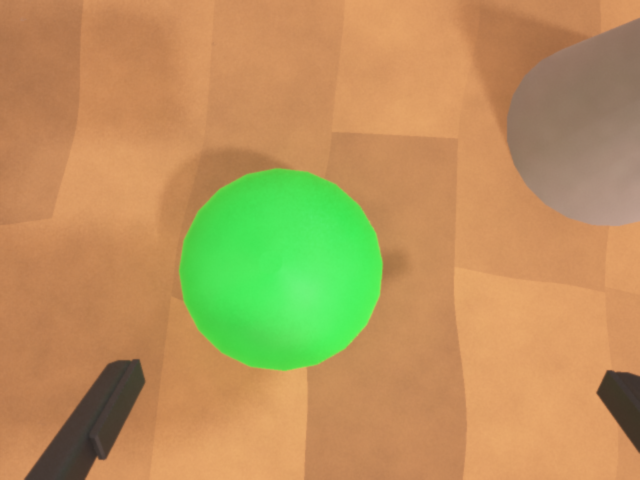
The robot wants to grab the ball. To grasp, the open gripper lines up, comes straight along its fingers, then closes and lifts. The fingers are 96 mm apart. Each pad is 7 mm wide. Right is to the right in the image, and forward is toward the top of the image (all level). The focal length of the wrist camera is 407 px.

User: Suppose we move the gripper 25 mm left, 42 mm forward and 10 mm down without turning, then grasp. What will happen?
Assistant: It slips out of the fingers as they lift.
